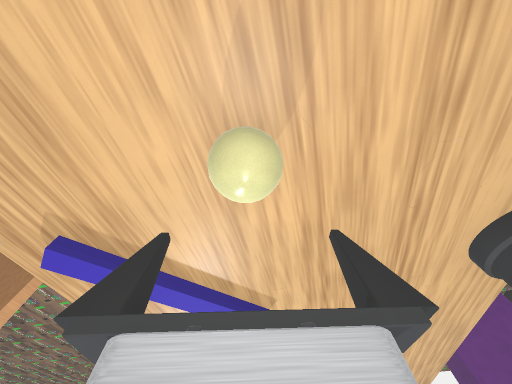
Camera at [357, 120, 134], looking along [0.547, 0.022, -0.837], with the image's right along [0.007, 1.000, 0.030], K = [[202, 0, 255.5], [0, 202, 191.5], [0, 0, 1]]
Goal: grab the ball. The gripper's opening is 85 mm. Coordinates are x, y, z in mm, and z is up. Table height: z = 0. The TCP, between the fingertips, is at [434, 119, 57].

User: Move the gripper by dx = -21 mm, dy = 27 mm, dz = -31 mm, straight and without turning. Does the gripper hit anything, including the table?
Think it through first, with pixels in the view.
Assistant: Path of the gripper's tip: [250, 234] to [293, 170]
Height above the table: 57 mm to 26 mm
After 37 mm, a finger hits the ball at [212, 179].
Answer: Yes.
